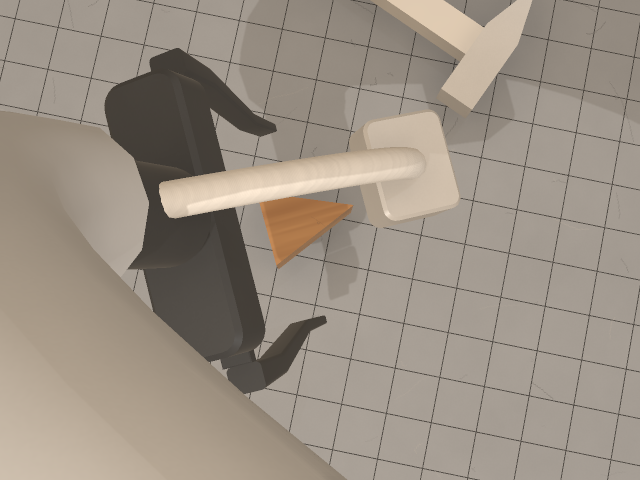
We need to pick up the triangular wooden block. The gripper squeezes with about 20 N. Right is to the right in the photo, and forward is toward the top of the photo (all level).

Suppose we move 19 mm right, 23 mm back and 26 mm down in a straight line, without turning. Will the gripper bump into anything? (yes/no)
no
